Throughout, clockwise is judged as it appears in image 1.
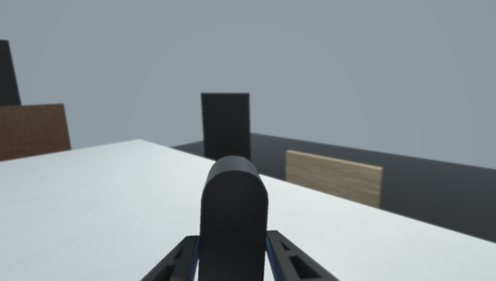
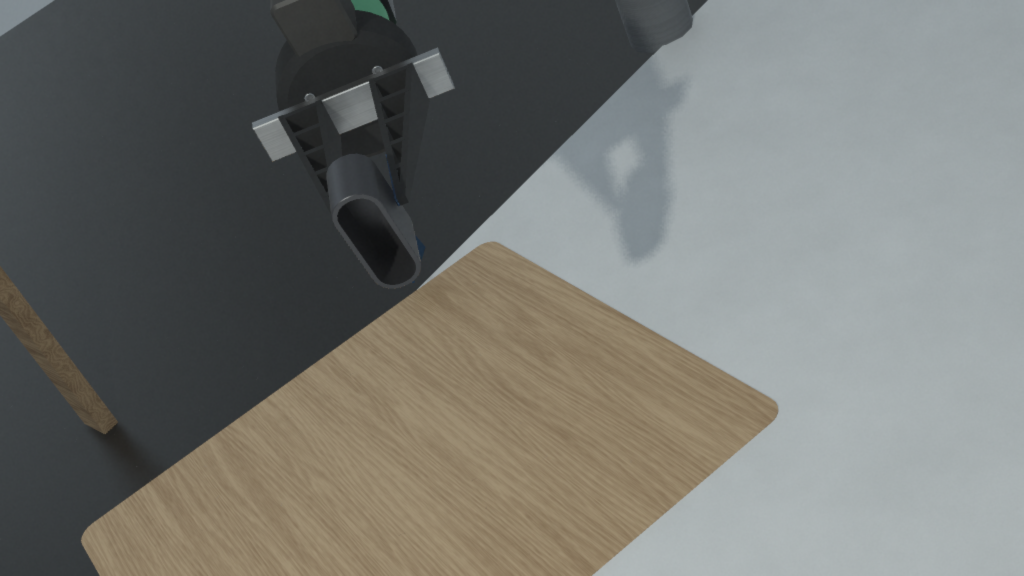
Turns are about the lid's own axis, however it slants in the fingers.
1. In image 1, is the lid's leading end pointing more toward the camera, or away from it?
away

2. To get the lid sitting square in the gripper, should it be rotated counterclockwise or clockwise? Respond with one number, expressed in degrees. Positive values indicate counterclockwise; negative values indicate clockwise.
5
